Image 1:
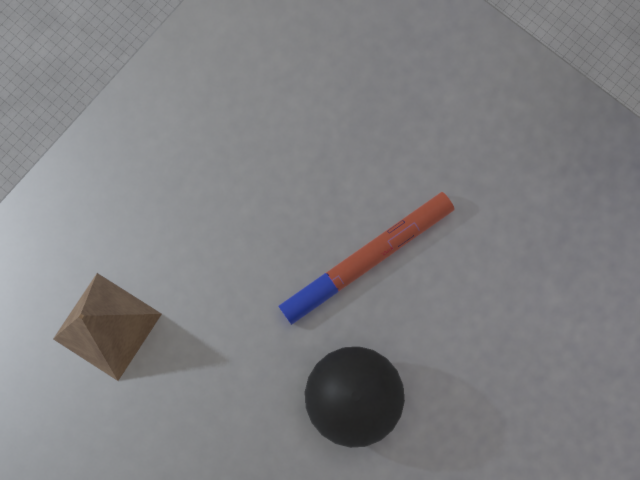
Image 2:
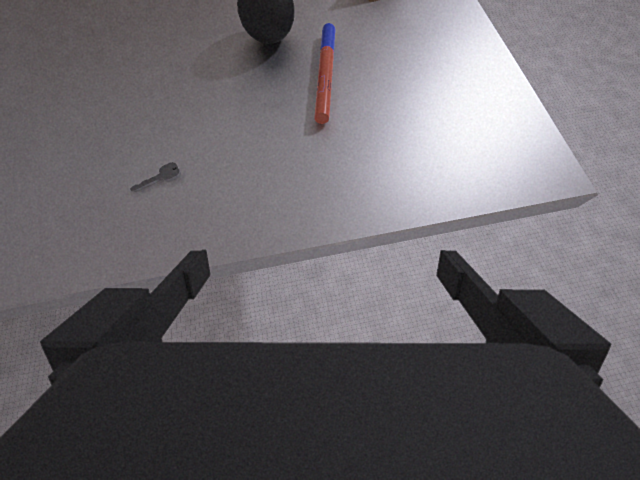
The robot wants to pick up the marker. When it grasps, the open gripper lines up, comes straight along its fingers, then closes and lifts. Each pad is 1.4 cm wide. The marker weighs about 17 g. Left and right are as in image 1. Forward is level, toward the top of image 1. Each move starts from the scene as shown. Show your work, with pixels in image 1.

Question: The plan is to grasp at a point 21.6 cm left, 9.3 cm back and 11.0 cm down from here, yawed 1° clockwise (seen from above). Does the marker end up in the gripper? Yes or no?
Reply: Open fingertips: (309, 99) and (405, 217)
Their height above the table: 1.1 cm
Way in: a finger hits the marker at (427, 211).
Answer: No

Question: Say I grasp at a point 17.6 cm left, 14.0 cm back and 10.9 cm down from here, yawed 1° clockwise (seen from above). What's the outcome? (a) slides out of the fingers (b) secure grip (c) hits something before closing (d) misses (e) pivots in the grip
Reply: Open fingertips: (367, 163) and (465, 284)
Their height above the table: 1.2 cm
Way in: clear.
The fingers overlap it by 1.2 cm from their tips.
Width at the pads: 1.5 cm
Once gripped, the pads press on it about 5° from head-on.
Weight: about 17 g
Center of mass: (366, 258)
The pads can hold that.
Answer: b
